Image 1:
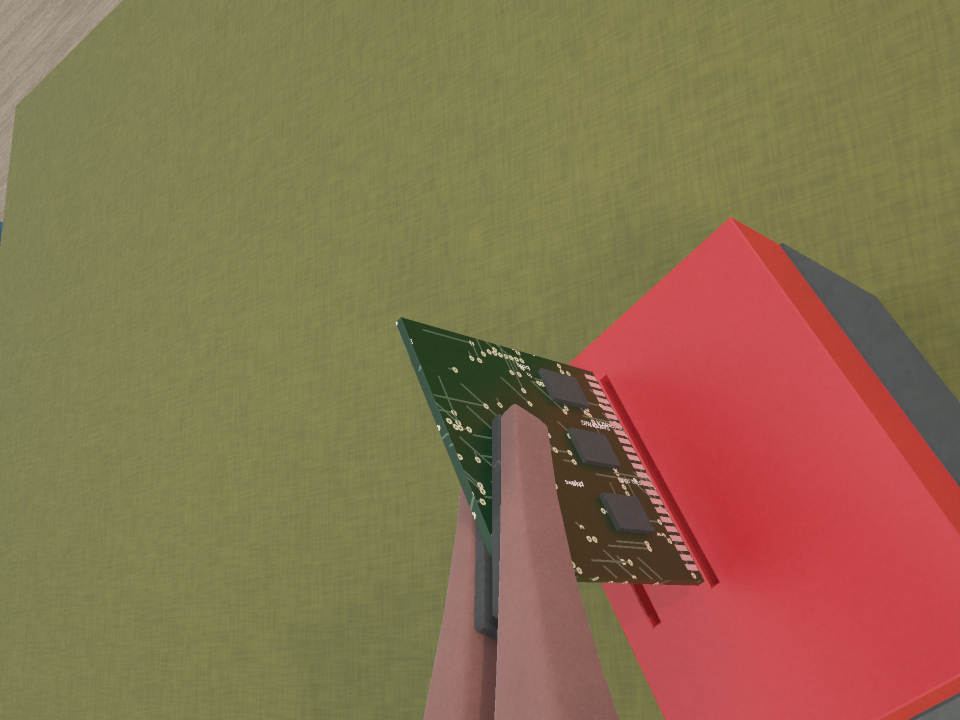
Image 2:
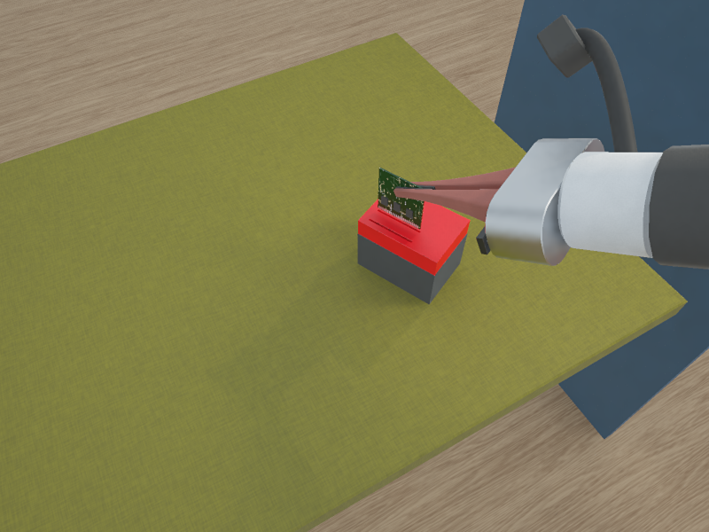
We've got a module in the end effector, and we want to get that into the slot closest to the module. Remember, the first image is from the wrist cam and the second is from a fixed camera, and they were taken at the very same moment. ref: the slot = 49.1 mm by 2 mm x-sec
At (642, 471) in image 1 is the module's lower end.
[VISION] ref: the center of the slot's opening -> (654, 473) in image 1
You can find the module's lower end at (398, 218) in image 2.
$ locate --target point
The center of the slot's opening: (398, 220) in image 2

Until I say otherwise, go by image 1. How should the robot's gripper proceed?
It's lined up and straight, so guide it straight in.
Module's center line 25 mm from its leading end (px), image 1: (561, 457)
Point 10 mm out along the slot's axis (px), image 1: (624, 468)
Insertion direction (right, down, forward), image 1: [0.69, 0.18, 0.70]
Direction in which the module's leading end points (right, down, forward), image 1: [0.69, 0.18, 0.70]
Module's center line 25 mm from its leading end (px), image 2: (400, 200)
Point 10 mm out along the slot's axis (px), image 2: (399, 213)
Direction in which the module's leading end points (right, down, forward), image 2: [0.02, 0.58, 0.81]
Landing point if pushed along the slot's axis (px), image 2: (398, 220)
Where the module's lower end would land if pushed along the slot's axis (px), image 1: (654, 473)
